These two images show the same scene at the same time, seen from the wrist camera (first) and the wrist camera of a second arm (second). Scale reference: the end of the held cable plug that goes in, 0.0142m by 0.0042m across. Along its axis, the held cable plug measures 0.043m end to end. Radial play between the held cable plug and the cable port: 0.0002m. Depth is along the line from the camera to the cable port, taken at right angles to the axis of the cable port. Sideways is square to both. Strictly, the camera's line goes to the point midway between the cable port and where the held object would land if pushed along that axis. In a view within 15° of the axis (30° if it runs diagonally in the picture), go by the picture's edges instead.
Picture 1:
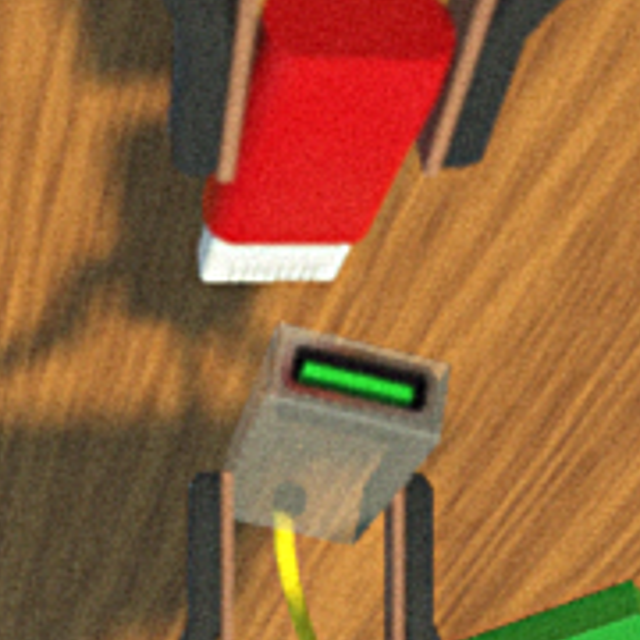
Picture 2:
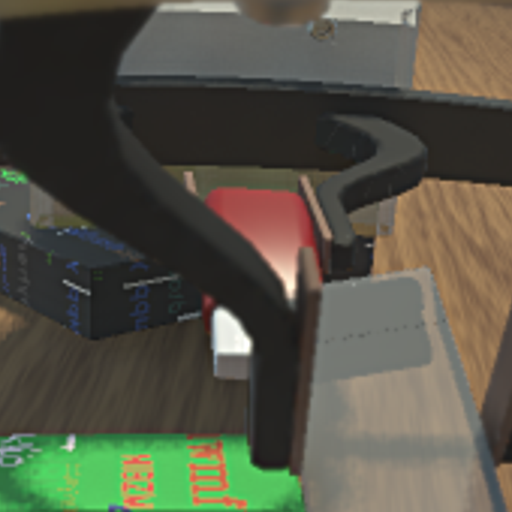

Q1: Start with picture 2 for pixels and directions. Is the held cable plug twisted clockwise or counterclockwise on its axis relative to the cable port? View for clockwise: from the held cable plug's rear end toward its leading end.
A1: counterclockwise
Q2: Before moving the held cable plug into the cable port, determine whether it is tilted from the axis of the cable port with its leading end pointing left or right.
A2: left
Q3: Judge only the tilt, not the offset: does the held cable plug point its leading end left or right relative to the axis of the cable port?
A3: left
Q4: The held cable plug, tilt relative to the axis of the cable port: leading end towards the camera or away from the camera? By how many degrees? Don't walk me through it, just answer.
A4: 2° towards
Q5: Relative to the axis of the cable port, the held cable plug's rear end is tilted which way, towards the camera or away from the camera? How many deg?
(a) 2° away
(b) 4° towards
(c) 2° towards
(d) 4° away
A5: a
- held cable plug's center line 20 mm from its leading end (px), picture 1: (304, 165)
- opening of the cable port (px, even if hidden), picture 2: (355, 307)
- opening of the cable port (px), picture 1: (359, 378)
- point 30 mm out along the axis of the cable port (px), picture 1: (431, 253)
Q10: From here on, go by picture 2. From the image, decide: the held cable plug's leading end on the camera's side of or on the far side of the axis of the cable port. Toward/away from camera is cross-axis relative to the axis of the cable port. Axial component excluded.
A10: far side
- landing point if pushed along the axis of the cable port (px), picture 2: (272, 382)
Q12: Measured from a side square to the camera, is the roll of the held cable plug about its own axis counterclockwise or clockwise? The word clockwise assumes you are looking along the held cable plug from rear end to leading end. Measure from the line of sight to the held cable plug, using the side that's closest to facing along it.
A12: counterclockwise
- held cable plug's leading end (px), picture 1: (267, 262)
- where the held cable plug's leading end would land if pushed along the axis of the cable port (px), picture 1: (263, 273)
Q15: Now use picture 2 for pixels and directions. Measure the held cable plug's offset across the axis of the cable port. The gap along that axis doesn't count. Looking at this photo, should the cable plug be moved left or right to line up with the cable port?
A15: It should be moved right.
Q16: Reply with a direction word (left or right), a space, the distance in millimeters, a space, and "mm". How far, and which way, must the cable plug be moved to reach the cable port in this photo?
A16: right 11.7 mm
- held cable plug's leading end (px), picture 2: (270, 369)
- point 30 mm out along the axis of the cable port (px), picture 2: (324, 187)
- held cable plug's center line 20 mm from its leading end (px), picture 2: (262, 286)
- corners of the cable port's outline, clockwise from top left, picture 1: (295, 342), (430, 375), (424, 415), (287, 382)
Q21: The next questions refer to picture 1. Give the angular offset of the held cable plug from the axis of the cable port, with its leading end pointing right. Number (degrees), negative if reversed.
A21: -1
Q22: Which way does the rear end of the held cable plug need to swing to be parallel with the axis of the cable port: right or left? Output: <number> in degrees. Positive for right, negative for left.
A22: -1
